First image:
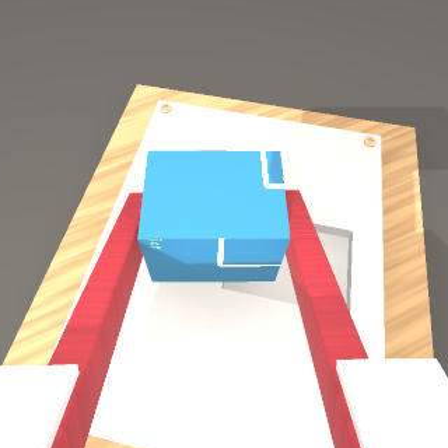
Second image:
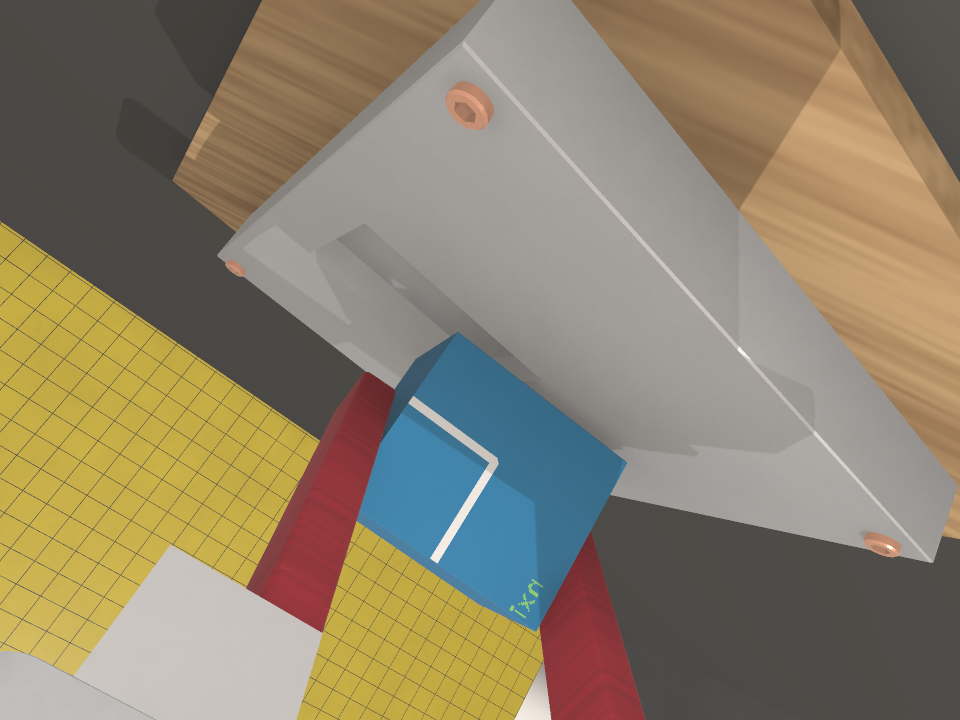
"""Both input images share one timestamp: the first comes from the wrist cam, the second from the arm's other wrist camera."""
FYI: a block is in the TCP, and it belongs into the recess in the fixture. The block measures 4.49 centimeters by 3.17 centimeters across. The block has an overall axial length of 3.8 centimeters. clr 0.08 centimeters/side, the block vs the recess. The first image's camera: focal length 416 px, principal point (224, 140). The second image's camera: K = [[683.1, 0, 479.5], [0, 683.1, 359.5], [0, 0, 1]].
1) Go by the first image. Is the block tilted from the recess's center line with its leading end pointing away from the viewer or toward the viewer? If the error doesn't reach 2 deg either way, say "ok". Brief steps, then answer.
If it were straight, the block would be seen about 24° from end-on
It's seen about 23° from end-on
Its rear end leans 24 - 23 = 1° toward the viewer, so its leading end points away from the viewer
Answer: ok
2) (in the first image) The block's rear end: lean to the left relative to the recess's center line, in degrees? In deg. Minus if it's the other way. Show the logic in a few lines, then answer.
Leading end at (213, 241)
30 mm back along its center line: (214, 204)
If it were straight, that would be at (211, 203)
The difference has a component of 2.5 px to the right
At about 3.0 px/mm, that's 2.5 / 3.0 = 0.8 mm
Its rear end leans asin(0.8 / 30) = 2° that way, so its leading end points to the left
Answer: -2
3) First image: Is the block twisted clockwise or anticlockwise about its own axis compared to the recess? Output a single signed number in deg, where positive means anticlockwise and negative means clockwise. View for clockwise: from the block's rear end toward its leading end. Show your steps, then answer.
Across its leading end, its midline runs from (155, 241) to (271, 240)
Matched to the recess, that would run from (158, 229) to (270, 253)
So it's rolled about 13° anticlockwise
Answer: +13
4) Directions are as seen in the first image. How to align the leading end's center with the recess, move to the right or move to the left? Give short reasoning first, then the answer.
Leading end at (213, 241), recess at (290, 258)
Gap along the axis ≈ 2.2 mm
Pushed straight in, it lands at (213, 243)
Its miss has a component of 77.4 px to the left
Scale that way ≈ 2.58 px/mm
Offset = 77.4 / 2.58 = 30.0 mm
Answer: right
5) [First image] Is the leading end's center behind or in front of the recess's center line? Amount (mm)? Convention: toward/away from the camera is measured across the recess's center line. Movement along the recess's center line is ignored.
1.3 mm behind
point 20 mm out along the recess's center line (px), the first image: (297, 236)
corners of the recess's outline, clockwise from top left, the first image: (238, 209), (352, 230), (350, 316), (221, 288)
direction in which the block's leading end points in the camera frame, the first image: [-0.03, 0.60, 0.80]
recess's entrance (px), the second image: (420, 315)
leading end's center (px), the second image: (514, 407)
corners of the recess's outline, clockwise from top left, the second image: (307, 254), (364, 223), (542, 381), (461, 381)
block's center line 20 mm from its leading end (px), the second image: (467, 482)
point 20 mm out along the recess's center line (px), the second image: (367, 394)
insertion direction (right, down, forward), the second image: [0.50, -0.80, 0.32]
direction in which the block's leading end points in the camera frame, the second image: [0.52, -0.78, 0.34]
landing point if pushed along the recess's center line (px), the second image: (519, 398)
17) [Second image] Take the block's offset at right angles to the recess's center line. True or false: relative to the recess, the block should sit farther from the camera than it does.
False
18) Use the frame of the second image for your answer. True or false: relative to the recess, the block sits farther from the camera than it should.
True
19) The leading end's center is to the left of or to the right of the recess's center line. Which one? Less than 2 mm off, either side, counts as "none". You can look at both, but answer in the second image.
right
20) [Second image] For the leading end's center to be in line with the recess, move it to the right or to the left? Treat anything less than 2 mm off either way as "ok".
left
